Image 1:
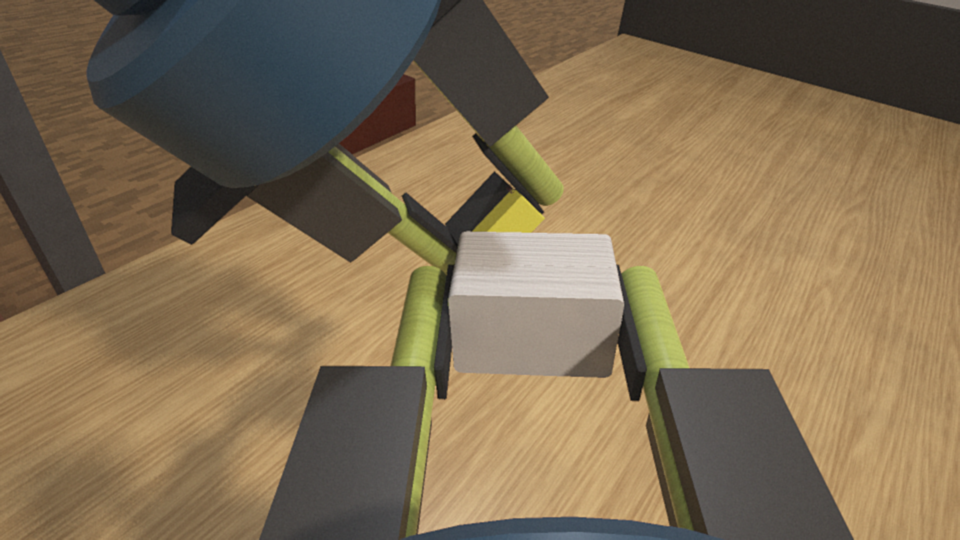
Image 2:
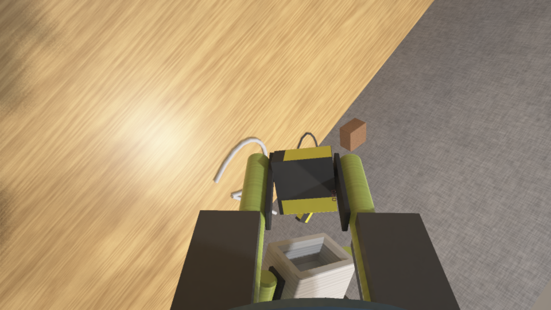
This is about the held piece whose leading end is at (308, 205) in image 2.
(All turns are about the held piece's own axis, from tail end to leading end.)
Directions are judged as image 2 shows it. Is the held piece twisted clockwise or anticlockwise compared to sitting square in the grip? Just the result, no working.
clockwise
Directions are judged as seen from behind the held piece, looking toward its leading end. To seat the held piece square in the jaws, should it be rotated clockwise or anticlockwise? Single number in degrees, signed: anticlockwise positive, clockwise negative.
4.3
